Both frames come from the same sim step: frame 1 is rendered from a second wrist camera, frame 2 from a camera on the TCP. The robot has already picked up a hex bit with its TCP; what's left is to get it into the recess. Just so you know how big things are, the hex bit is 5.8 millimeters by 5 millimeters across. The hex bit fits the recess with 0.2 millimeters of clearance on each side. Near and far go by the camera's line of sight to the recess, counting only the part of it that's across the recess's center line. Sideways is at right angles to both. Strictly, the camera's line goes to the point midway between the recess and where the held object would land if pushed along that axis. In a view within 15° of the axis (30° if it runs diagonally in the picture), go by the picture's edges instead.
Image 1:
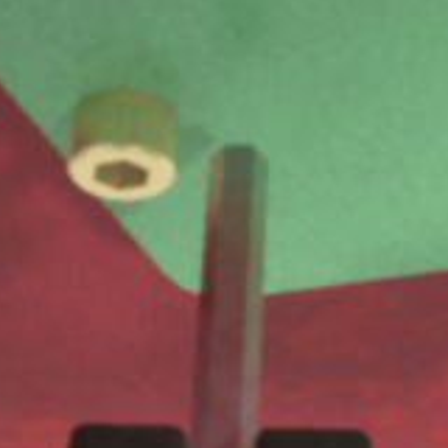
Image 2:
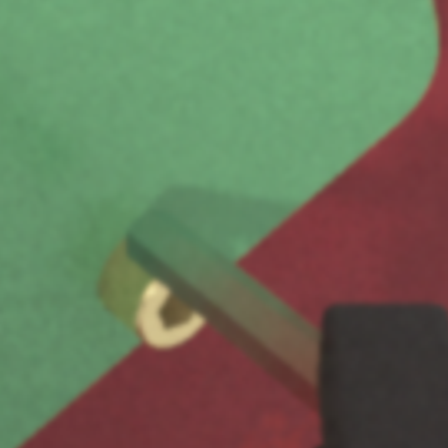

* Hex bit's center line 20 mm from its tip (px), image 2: (283, 344)
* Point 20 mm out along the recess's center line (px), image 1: (106, 364)
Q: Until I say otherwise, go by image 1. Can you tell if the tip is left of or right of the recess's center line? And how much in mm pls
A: Right, 11.4 mm
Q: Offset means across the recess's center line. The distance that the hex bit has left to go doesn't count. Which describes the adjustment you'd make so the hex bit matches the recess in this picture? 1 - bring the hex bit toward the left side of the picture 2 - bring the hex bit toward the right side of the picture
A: 1
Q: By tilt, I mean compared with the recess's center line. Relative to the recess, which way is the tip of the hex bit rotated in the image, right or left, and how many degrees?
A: Right, 2 degrees
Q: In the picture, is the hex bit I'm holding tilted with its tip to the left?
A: No
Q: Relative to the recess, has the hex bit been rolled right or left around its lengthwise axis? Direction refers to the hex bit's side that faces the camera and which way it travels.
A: Right
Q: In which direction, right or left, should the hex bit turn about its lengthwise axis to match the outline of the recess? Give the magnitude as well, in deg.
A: Left, 20°
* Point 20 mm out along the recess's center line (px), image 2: (311, 414)
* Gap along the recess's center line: 0.2 mm
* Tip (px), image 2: (144, 231)
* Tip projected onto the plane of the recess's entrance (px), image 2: (142, 229)
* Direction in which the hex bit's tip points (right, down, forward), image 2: [-0.63, -0.51, 0.58]
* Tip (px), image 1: (239, 155)
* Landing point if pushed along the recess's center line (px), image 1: (239, 153)
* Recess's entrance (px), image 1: (121, 175)
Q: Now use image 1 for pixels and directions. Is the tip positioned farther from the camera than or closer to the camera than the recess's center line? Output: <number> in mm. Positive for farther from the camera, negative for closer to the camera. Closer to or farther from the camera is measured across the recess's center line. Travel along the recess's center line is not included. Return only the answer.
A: -5.3
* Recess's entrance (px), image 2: (181, 304)
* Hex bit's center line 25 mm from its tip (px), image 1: (224, 404)
